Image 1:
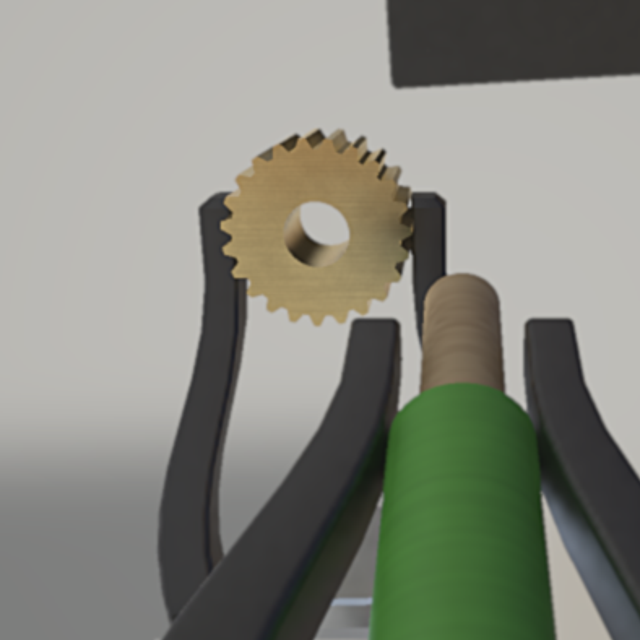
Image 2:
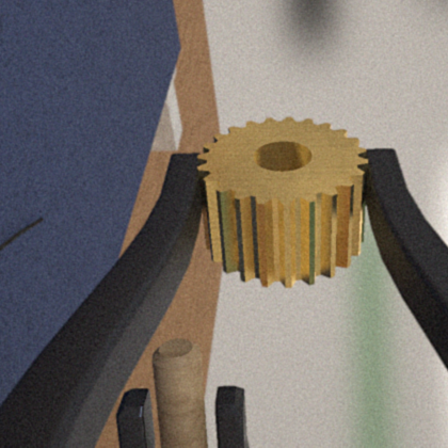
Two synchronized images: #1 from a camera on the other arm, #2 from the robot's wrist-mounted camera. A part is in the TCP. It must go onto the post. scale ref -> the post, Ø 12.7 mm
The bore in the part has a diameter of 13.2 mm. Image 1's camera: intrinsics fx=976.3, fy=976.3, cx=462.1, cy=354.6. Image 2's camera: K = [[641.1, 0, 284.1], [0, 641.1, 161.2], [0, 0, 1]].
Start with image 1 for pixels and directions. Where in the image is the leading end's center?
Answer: (316, 234)
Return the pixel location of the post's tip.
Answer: (462, 300)
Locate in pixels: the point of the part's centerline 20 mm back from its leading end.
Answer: (328, 217)
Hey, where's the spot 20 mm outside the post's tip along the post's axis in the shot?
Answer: (462, 248)
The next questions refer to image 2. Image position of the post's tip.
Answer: (175, 347)
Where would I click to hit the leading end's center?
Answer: (284, 234)
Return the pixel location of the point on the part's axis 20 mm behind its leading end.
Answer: (282, 163)
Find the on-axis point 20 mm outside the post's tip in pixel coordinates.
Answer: (169, 278)
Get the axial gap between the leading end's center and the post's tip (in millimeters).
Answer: 32.7 mm
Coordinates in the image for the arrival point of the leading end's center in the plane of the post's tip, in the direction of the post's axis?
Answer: (287, 352)
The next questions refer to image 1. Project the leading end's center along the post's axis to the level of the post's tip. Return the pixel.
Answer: (292, 317)
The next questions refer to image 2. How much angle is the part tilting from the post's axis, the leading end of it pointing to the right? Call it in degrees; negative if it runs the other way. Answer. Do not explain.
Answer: +1
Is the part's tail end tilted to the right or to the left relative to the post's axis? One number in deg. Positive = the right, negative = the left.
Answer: -1
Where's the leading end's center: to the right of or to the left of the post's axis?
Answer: right
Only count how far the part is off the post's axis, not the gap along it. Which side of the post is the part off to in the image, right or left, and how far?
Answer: Right, 28.7 mm
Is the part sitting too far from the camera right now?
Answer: No
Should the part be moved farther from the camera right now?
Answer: Yes
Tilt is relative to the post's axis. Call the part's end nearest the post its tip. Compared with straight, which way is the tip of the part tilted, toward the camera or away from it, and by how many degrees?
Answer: Away from the camera, 14°
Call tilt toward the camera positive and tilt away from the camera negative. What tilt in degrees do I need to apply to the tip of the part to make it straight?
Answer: +14°
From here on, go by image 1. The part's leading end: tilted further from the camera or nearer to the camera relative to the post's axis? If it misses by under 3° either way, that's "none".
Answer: nearer
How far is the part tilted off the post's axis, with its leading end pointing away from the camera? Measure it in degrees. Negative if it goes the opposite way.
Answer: -14
